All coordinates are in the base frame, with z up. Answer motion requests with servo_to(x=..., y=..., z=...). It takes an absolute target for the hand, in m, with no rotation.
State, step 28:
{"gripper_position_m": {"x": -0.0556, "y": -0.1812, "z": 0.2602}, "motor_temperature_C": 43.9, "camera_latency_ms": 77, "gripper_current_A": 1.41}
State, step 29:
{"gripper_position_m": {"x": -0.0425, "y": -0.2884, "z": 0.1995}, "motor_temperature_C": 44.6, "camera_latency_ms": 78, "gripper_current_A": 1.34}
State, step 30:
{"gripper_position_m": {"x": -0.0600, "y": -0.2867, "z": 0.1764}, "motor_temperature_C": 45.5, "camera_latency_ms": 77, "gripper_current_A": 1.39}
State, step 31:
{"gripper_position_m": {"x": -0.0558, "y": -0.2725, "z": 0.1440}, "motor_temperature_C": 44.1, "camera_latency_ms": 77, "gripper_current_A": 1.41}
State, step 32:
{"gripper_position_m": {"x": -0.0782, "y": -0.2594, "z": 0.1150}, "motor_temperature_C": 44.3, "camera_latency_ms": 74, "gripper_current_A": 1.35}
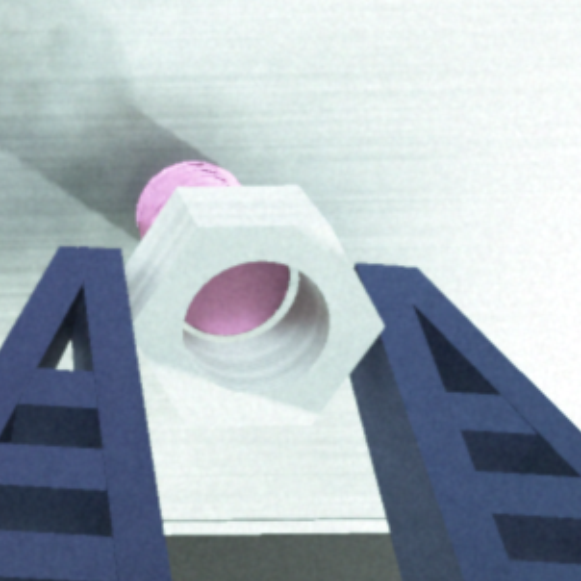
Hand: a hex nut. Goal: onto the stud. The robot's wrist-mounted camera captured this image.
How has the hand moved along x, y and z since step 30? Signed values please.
{"x": -0.0182, "y": 0.0273, "z": -0.0614}
